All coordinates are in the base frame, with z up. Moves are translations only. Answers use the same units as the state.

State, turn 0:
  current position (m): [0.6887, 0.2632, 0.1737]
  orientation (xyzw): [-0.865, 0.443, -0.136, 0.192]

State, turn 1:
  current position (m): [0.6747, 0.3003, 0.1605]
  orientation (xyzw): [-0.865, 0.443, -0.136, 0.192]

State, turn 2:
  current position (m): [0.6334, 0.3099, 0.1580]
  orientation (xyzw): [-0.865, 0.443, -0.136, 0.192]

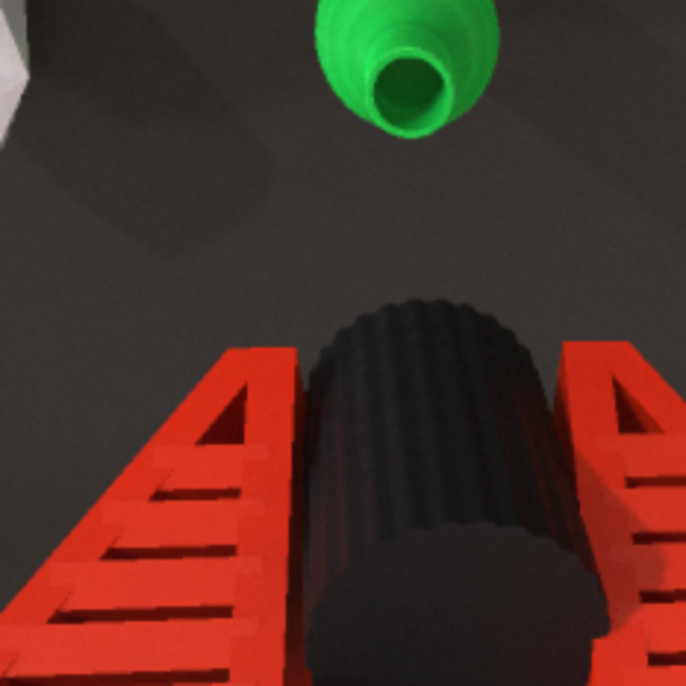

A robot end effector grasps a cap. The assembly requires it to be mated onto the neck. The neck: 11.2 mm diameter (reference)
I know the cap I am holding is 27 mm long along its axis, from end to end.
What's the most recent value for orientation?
[-0.865, 0.443, -0.136, 0.192]
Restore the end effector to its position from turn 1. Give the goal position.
[0.6747, 0.3003, 0.1605]
